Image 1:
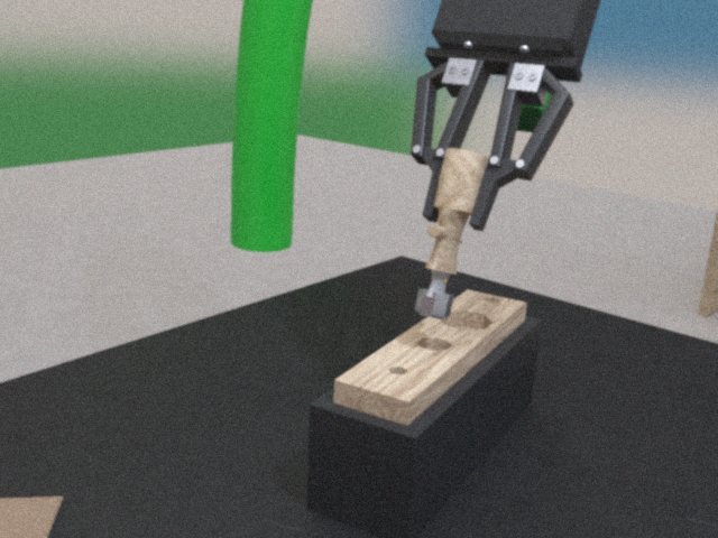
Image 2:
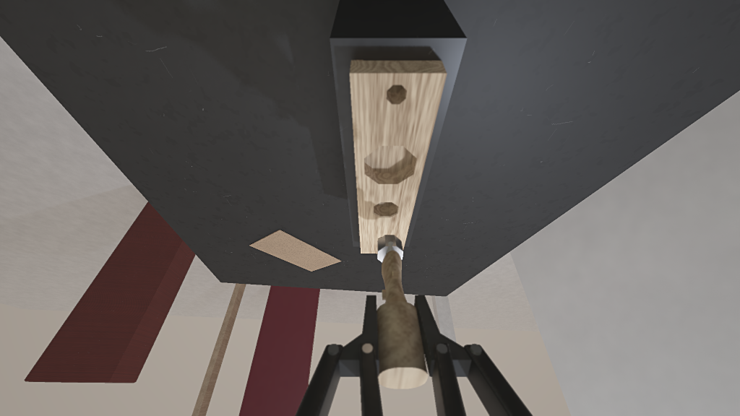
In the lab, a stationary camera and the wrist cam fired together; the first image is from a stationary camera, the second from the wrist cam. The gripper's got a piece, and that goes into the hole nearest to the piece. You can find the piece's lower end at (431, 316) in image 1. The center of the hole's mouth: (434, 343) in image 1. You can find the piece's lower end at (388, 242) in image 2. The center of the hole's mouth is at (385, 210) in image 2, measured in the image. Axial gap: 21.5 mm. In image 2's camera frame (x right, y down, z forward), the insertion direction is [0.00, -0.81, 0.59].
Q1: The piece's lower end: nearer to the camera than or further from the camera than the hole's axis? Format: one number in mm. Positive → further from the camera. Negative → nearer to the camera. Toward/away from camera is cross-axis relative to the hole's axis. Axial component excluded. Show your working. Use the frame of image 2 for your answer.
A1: Image 2: tip at (388, 242), hole at (385, 210)
Image 1: tip at (431, 316), hole at (434, 343)
Let g be the gap along the axis, d the offset away from image 2's camera, and s the offset to the right in image 2
s ≈ 1.4 mm
In image 2 it looks 25.4 mm out along the axis: 0.8 g + 0.6 d = 25.4
In image 1 it looks 14.7 mm out along the axis: 0.92 g - 0.37 d - 0.12 s = 14.7
Solving: g = 21.6 mm, d = 13.5 mm
Answer: 13.5

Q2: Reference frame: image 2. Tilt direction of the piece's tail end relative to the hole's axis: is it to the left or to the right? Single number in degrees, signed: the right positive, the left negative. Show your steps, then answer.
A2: Tip at (388, 242)
50 mm back along its center line: (394, 297)
If it were straight, that would be at (392, 309)
The difference has a component of 2.6 px to the right
At about 1.58 px/mm, that's 2.6 / 1.58 = 1.6 mm
Its tail end leans asin(1.6 / 50) = 2° that way, so its tip points to the left
Answer: 2

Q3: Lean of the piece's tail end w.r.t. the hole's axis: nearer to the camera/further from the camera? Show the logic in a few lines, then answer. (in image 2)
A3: If it were straight, the piece would be seen about 61° from end-on
It's seen about 42° from end-on
Its tail end leans 61 - 42 = 19° nearer to the camera, so its tip points further from the camera
Answer: Nearer
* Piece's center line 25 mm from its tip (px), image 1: (440, 273)
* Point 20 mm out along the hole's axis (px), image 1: (437, 311)
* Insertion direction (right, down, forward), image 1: [-0.05, 0.95, 0.31]
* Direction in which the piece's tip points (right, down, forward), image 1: [-0.21, 0.98, 0.02]
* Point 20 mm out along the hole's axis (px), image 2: (386, 231)
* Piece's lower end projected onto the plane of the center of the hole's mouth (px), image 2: (387, 219)
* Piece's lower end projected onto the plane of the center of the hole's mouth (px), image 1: (428, 351)
